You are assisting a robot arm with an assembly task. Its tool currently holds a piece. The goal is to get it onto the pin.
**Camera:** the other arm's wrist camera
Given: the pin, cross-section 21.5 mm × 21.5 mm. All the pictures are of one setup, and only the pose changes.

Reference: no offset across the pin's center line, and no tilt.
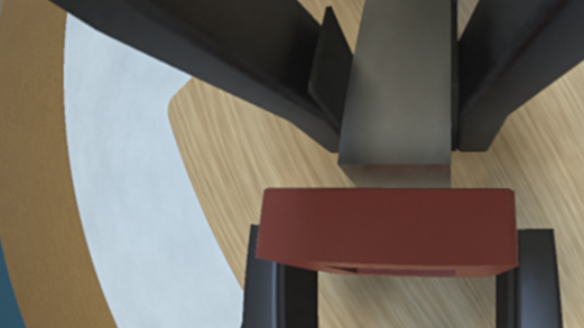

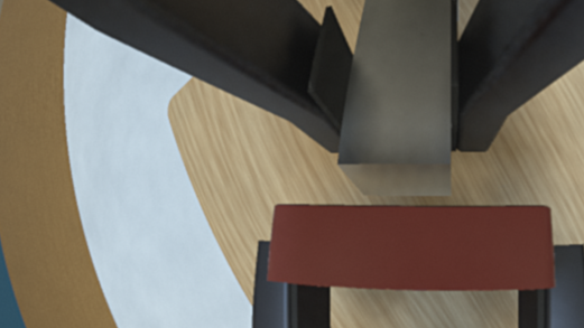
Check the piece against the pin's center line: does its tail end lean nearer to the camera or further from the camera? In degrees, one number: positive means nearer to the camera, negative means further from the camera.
0.0
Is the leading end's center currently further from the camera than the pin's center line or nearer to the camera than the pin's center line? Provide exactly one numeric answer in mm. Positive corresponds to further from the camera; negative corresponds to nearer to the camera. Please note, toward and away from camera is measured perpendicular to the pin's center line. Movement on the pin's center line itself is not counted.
-4.0
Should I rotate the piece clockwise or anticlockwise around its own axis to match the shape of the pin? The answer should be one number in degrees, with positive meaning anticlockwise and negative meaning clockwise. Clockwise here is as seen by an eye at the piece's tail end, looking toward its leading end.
0.0
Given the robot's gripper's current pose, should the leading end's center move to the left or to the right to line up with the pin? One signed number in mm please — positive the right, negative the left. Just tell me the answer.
-4.0
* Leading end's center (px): [418, 231]

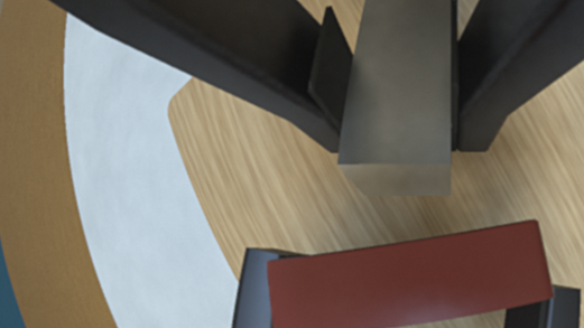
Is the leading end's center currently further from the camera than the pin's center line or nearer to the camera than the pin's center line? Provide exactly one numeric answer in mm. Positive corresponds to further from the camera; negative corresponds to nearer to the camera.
-2.6
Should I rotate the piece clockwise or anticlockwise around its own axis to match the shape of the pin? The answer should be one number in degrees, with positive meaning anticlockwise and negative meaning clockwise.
0.9
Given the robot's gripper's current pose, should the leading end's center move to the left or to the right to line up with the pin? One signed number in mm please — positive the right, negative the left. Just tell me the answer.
-2.6
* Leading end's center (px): [410, 256]

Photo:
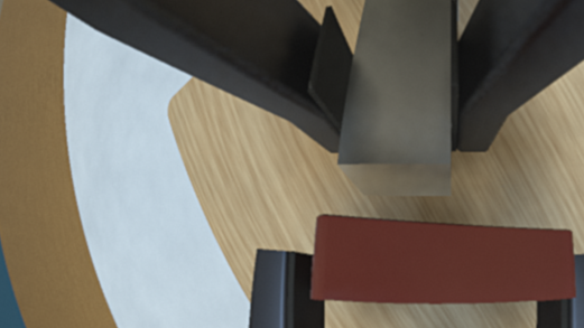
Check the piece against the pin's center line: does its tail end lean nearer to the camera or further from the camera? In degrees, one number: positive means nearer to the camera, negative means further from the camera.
0.0
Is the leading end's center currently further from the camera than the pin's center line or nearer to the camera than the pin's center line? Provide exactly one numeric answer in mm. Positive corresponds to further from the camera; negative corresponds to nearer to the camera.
-1.4
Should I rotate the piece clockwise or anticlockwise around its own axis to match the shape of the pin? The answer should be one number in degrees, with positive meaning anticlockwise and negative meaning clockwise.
17.9
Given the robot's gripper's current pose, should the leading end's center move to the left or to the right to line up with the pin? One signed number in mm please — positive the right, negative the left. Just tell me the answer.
-6.0
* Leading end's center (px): [427, 242]
